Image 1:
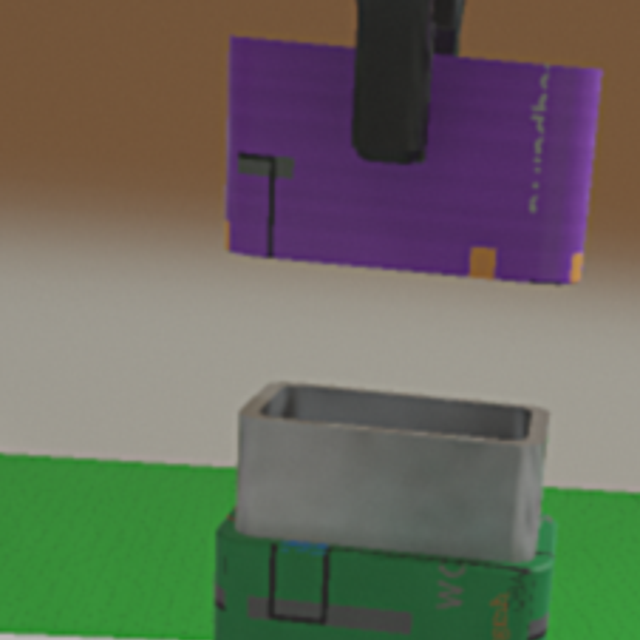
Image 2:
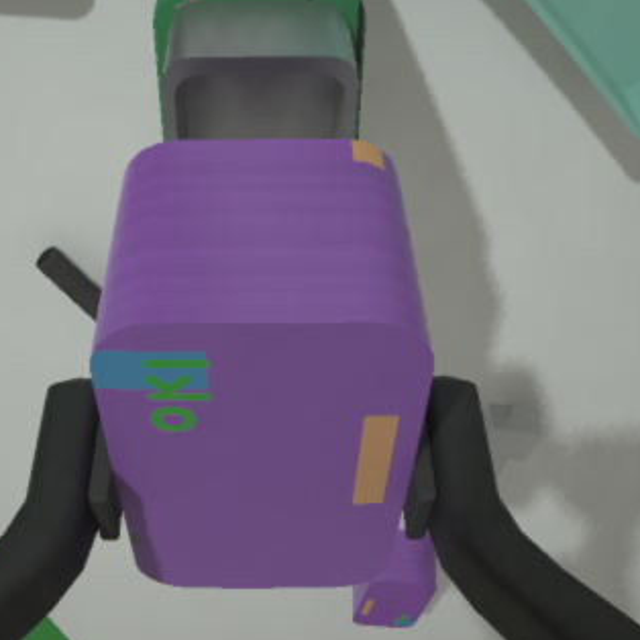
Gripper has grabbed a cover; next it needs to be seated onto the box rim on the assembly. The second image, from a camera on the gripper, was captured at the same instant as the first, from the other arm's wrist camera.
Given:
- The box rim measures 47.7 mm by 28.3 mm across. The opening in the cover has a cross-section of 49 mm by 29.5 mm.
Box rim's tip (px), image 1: [400, 411]
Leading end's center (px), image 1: [410, 257]
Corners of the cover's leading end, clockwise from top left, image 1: [214, 253], [263, 230], [581, 260], [579, 288]
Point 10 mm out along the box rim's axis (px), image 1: [404, 349]
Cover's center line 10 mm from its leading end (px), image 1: [414, 190]
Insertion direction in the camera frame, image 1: [-0.08, 0.94, 0.34]
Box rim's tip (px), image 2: [260, 191]
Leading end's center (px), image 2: [261, 300]
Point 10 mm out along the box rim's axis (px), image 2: [261, 232]
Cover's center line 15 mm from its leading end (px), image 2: [262, 386]
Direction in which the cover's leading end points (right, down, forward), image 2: [0.01, -0.67, 0.74]
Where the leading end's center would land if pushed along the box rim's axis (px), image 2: [260, 191]
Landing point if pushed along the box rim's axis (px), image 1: [400, 411]
